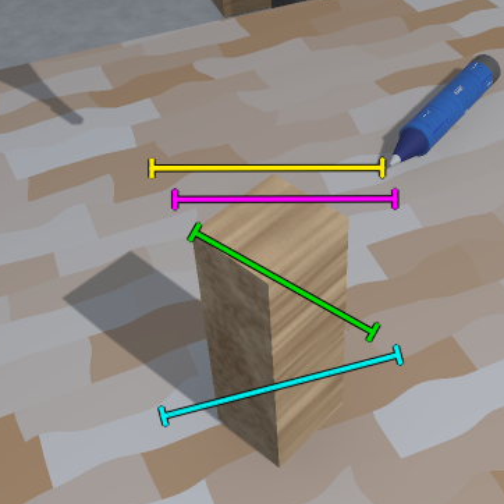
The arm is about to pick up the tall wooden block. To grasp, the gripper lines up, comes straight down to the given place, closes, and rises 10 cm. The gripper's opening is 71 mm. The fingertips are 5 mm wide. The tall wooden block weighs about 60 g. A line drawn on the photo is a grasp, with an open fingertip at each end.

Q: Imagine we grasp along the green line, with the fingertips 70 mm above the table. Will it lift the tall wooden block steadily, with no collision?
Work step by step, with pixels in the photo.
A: Open fingertips: [194, 232] and [373, 332]
Way in: clear.
The fingers overlap it by 25 mm from their tips.
Width at the pads: 30 mm
Once gripped, the pads press on it about 5° from head-on.
Weight: about 60 g
Center of mass: [276, 329], 2 mm horizontally from the middle of where it's gripped
The pads can hold that.
Answer: Yes.
